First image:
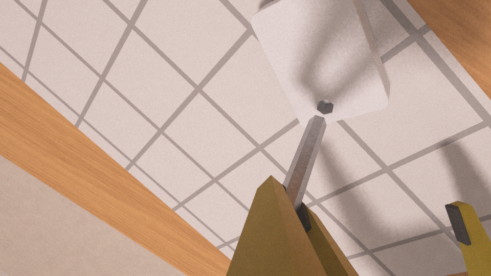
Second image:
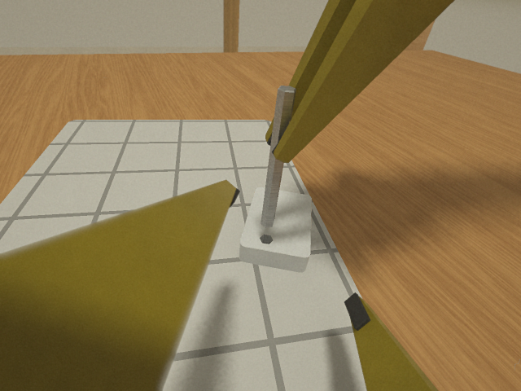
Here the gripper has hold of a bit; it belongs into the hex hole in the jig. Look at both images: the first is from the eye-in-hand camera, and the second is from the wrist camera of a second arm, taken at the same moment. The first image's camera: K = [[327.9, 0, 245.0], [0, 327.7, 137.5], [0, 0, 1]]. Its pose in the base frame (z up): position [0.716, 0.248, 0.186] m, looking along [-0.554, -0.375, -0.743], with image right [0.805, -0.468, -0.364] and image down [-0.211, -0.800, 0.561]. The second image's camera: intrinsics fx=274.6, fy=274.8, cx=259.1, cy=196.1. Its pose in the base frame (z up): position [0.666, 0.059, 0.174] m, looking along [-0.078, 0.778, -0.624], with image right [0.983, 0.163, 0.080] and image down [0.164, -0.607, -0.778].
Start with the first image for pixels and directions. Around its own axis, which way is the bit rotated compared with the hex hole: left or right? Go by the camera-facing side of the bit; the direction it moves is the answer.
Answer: Left

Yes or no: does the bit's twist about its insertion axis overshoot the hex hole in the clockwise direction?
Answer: No
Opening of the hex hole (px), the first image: [325, 107]
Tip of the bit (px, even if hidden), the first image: [318, 121]
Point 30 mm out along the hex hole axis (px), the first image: [312, 141]
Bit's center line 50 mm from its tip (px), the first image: [290, 196]
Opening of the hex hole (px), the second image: [266, 239]
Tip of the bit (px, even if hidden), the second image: [267, 223]
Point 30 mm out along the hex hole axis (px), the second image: [271, 203]
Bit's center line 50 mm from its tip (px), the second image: [277, 152]
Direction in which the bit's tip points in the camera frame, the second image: [-0.09, 0.78, 0.62]
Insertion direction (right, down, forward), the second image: [-0.08, 0.78, 0.62]
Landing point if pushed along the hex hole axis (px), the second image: [265, 239]
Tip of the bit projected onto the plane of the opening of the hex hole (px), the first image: [323, 107]
